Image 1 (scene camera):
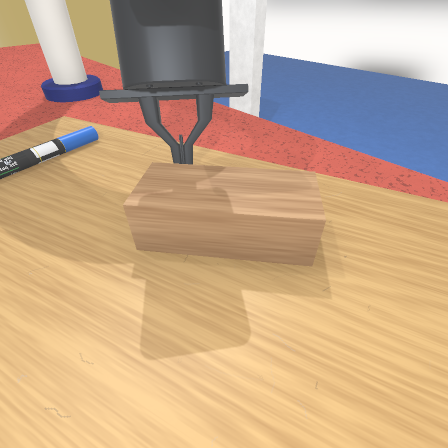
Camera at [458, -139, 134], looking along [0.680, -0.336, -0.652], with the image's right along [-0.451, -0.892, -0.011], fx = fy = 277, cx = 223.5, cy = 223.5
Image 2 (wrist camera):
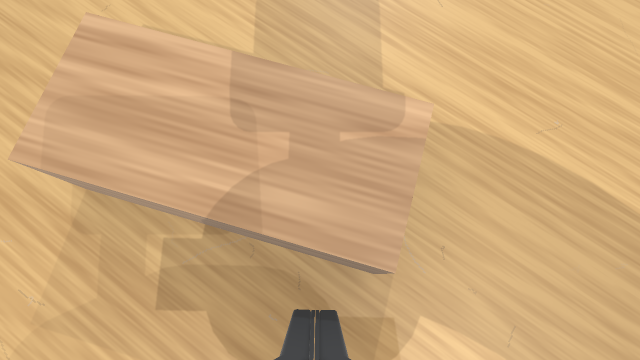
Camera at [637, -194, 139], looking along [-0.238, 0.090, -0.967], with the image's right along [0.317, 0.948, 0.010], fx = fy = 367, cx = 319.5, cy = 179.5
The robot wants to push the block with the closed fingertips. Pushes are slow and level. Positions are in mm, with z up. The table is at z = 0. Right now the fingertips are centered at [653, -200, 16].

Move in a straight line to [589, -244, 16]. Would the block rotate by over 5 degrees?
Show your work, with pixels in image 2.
The push goes from [314, 331] to [136, 186].
In image 2, it goes mostly left.
The center of mass is at [239, 151].
The push's line passes below the center of mass.
Pushing left, below the center of mass, turns it clockwise.
Answer: Yes

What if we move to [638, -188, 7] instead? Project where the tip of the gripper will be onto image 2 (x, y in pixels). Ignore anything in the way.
[335, 273]
